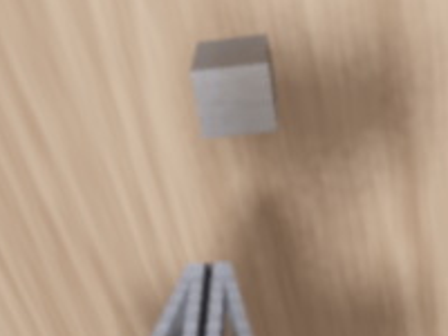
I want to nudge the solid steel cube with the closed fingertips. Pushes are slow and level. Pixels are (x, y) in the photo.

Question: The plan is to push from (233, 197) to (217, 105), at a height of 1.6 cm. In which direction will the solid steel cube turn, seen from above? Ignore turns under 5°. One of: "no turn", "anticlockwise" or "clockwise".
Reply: clockwise
